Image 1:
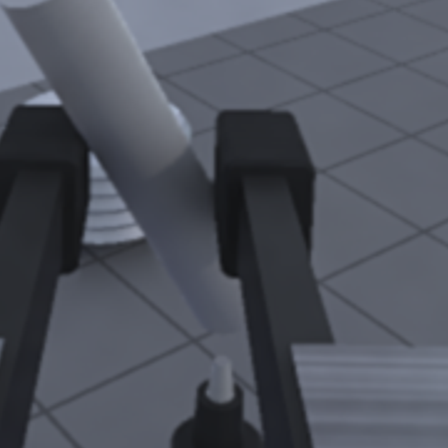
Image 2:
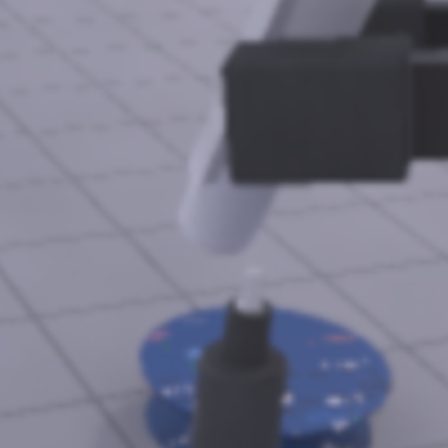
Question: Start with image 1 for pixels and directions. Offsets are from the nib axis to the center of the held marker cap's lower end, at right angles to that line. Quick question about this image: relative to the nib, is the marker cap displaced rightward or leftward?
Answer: It's displaced rightward.
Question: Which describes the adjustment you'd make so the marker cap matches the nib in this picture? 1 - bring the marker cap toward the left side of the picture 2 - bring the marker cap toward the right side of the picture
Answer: 1
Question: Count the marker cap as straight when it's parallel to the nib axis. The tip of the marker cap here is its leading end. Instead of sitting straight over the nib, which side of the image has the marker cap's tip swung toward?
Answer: Right
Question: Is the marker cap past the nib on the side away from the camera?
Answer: Yes
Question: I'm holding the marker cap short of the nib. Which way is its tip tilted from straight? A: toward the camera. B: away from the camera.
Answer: B
